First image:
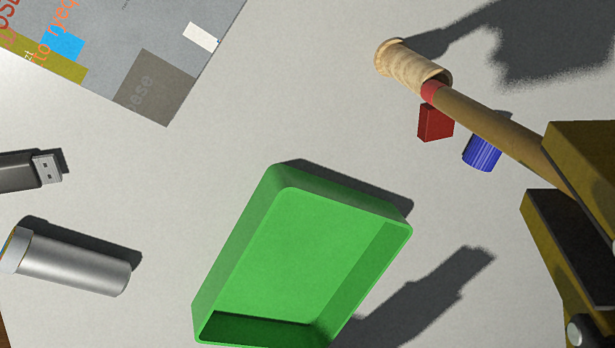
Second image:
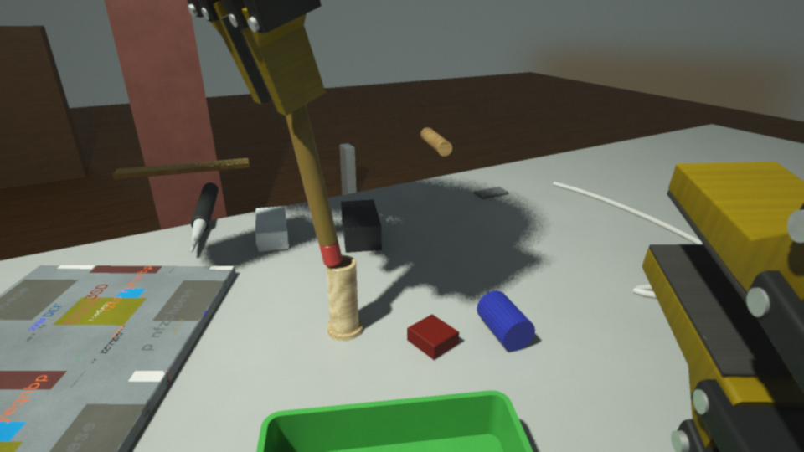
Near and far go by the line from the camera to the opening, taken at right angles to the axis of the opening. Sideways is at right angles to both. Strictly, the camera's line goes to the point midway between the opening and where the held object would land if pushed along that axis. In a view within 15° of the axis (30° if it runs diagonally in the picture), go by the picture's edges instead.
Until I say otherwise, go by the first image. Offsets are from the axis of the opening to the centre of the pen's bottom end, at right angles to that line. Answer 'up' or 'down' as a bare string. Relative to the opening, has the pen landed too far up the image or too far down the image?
down
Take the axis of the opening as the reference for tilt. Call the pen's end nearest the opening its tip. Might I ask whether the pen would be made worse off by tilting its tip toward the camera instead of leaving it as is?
No
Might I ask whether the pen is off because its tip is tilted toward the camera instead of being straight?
No
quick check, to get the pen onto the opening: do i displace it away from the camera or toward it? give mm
away from the camera, 3.8 mm
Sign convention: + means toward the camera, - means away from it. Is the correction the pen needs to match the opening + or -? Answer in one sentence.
The correction is -.
